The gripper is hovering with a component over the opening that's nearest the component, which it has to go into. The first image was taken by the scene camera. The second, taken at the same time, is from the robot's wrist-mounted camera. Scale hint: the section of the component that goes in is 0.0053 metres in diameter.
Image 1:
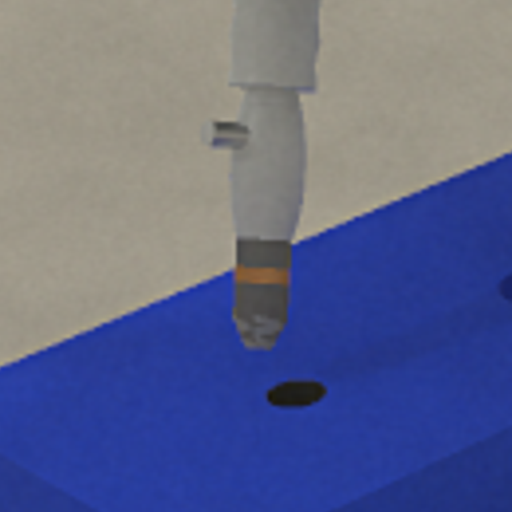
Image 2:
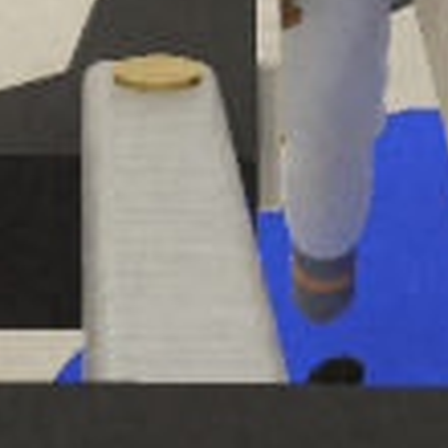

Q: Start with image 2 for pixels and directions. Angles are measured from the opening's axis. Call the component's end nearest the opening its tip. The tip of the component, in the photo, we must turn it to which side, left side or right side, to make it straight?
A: right

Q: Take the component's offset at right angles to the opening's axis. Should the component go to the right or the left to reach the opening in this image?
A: The left

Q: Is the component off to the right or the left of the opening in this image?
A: The right

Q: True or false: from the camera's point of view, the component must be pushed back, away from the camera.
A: False

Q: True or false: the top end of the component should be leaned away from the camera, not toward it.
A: True
